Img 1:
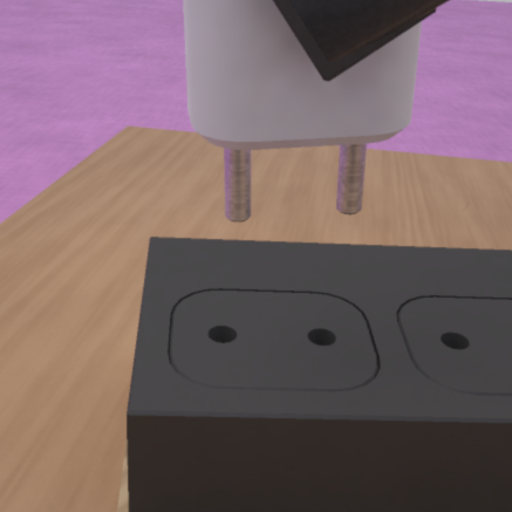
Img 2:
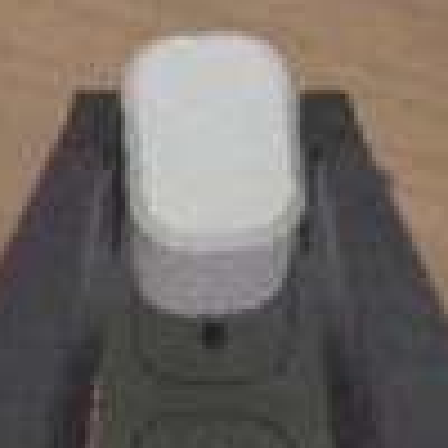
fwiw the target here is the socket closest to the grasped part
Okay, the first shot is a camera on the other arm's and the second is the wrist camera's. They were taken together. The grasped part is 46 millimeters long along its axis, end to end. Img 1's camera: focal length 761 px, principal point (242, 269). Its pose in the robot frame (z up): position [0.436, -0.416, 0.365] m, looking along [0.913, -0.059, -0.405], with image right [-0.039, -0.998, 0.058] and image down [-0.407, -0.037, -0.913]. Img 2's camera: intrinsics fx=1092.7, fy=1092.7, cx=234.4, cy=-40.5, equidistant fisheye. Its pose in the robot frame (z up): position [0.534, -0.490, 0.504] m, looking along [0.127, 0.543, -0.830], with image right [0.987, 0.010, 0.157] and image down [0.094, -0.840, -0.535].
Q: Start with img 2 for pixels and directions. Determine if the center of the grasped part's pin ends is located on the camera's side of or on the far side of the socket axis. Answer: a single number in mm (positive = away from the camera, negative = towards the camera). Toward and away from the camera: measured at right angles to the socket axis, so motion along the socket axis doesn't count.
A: -1
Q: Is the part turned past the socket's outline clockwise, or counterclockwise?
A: counterclockwise
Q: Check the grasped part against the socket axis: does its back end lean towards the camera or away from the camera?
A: Away
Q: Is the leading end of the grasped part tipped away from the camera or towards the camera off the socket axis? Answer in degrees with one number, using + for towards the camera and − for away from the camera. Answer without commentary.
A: 4
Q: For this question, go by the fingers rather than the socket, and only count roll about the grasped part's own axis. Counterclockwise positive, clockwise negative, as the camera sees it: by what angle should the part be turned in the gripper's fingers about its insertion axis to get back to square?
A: -5°
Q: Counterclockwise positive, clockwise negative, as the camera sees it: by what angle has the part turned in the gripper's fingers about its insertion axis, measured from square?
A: 5°
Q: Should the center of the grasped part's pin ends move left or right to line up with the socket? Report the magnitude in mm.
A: Right, 2 mm
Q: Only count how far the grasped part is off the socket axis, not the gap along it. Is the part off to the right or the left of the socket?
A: It's off to the left.
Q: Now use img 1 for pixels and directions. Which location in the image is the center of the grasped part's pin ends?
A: (293, 214)
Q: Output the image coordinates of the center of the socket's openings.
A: (272, 335)
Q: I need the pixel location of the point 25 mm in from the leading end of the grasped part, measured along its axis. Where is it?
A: (298, 65)
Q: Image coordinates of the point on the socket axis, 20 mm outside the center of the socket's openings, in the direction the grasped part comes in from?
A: (281, 244)
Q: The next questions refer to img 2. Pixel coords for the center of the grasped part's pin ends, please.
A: (201, 253)
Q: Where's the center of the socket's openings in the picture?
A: (213, 288)
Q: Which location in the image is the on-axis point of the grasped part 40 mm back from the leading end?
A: (211, 151)
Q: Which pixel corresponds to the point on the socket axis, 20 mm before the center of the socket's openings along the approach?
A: (213, 259)
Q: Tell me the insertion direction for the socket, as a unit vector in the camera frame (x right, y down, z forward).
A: [-0.02, 0.54, 0.84]
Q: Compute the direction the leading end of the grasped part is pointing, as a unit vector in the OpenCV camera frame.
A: [-0.06, 0.60, 0.80]
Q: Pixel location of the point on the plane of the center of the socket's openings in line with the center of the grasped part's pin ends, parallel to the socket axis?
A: (202, 294)
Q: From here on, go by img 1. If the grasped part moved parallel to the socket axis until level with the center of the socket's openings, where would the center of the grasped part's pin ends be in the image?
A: (279, 342)
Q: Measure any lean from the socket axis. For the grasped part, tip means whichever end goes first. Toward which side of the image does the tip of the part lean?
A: Right
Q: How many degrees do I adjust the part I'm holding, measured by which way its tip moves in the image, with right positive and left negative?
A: -4°
